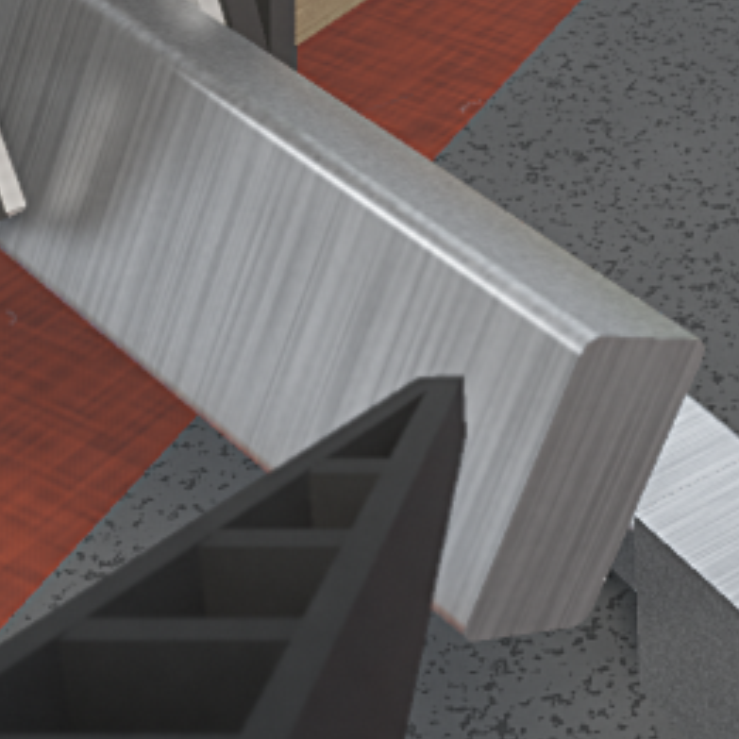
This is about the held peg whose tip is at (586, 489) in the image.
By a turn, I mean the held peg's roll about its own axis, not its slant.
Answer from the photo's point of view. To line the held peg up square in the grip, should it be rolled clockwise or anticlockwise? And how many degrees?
anticlockwise, 27°

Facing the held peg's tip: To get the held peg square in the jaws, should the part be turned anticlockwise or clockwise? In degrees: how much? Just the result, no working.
anticlockwise, 27°

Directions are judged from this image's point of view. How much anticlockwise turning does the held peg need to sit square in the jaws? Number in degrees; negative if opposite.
27

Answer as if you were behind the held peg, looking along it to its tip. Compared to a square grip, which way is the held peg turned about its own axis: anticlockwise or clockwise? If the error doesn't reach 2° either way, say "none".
anticlockwise
